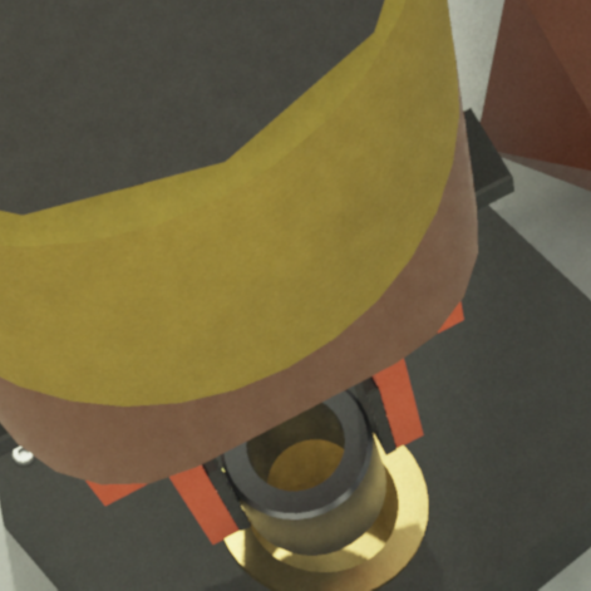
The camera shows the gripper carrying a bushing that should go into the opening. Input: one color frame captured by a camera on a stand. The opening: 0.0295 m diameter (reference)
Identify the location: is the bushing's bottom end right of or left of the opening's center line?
left
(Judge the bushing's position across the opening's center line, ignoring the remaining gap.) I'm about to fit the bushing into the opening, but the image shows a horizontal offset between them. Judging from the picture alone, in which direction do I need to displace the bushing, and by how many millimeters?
Right, 2 mm.
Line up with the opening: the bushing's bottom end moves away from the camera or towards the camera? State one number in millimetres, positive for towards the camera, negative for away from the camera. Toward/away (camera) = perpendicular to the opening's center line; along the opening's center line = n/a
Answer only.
+1
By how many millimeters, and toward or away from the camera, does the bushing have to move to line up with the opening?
1 mm toward the camera.
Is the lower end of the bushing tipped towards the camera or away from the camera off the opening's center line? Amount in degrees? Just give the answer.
12° away
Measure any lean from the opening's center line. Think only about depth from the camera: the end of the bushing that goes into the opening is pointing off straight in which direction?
Away from the camera
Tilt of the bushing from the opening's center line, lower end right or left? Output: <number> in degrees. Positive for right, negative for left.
+8
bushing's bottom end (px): (313, 484)
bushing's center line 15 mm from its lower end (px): (303, 461)
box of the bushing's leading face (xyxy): [241, 415, 385, 555]
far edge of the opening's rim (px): (328, 434)
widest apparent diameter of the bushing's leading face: 145 px
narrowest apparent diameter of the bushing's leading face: 138 px
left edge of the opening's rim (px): (245, 495)
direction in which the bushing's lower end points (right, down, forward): [0.14, 0.37, 0.92]
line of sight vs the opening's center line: 27°
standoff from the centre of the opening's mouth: 5 mm
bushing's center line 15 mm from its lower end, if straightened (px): (316, 446)
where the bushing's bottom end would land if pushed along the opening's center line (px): (312, 497)
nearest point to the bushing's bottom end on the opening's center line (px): (323, 489)
